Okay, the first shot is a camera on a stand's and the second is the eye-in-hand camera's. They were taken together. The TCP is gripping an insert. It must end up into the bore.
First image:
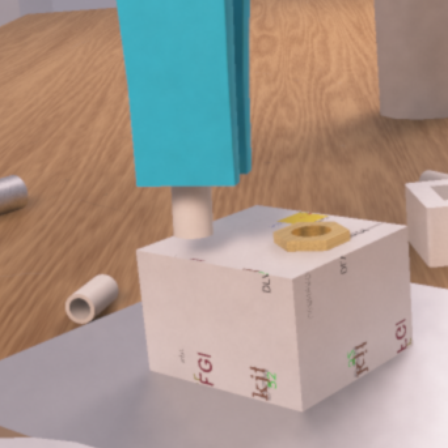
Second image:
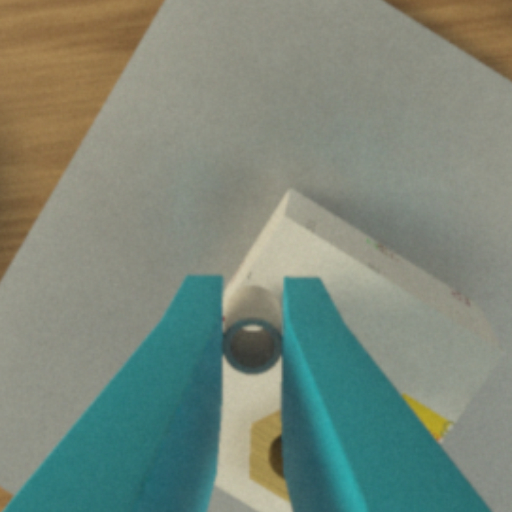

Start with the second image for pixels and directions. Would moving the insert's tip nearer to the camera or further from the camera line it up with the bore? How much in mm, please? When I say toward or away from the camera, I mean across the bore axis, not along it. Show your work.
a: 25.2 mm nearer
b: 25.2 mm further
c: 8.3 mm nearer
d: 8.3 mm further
The second image: tip at (252, 311), bore at (295, 456)
The first image: tip at (193, 234), bore at (311, 231)
Let g be the gap along the axis, d the offset away from the second image's camera, and s the offset to the right in the second image
s ≈ -10.6 mm
In the second image it looks -23.0 mm out along the axis: 0.4 g + 0.92 d + 0.07 s = -23.0
In the first image it looks 1.2 mm out along the axis: 0.96 g - 0.07 d + 0.27 s = 1.2
Solving: g = 2.4 mm, d = -25.2 mm
Answer: b
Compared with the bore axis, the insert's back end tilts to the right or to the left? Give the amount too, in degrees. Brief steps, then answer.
Tip at (252, 311)
10 mm back along its center line: (252, 330)
If it were straight, that would be at (248, 328)
The difference has a component of 4.2 px to the right
At about 6.32 px/mm, that's 4.2 / 6.32 = 0.7 mm
Its back end leans asin(0.7 / 10) = 4° that way, so its tip points to the left
Answer: 4 deg right
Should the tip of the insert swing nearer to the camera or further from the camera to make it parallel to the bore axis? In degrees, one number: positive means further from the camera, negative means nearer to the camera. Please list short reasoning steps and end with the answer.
If it were straight, the insert would be seen about 16° from end-on
It's seen about 17° from end-on
Its back end leans 17 - 16 = 1° further from the camera, so its tip points nearer to the camera
Answer: 1
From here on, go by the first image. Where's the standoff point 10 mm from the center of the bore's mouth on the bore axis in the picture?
(308, 189)
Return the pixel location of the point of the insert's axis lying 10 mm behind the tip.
(191, 191)
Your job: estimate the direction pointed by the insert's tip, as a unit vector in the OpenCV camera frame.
[0.03, 0.97, 0.22]
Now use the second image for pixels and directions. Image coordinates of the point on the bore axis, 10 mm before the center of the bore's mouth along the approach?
(293, 481)
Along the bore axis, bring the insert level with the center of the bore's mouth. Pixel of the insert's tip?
(253, 308)
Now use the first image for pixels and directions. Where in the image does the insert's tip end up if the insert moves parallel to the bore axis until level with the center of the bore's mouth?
(194, 243)
